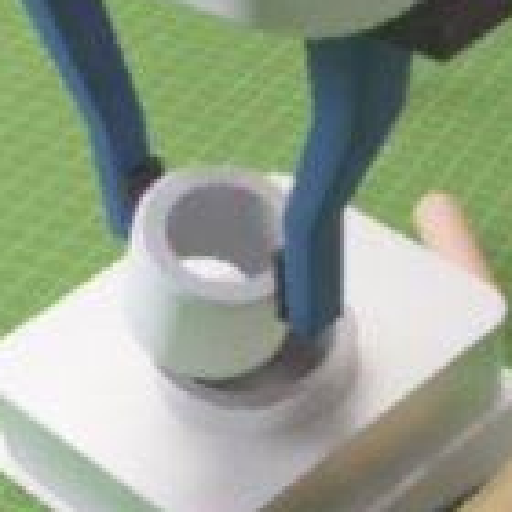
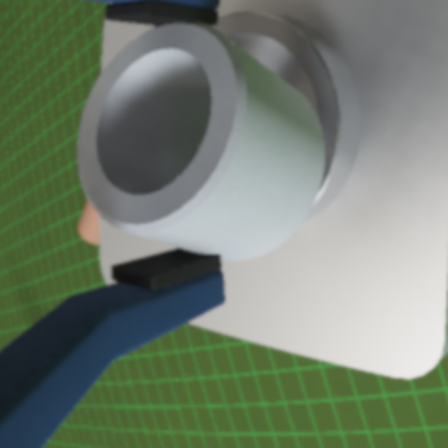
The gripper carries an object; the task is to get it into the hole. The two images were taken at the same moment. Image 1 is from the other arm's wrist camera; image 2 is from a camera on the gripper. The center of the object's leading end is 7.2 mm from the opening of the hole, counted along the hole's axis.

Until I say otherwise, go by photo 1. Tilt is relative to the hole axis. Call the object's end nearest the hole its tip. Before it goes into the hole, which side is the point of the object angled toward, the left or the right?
It's angled toward the left.
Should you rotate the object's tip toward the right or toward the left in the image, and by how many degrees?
Toward the right, 13.1°
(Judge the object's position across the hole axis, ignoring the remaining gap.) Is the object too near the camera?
No
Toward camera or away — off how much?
2 mm away from the camera.
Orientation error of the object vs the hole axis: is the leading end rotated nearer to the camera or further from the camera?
Further
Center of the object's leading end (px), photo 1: (204, 306)
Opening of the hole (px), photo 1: (252, 334)
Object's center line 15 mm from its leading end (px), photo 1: (217, 261)
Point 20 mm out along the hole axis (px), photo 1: (244, 255)
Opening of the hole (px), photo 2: (242, 123)
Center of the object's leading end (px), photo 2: (241, 166)
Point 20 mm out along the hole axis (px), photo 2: (169, 127)
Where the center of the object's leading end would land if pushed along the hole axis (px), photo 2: (265, 163)
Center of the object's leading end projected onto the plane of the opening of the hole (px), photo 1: (208, 334)
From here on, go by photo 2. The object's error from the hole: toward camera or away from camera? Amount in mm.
Toward camera, 4 mm.
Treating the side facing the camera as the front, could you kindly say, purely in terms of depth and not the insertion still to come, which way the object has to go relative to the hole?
Toward the back
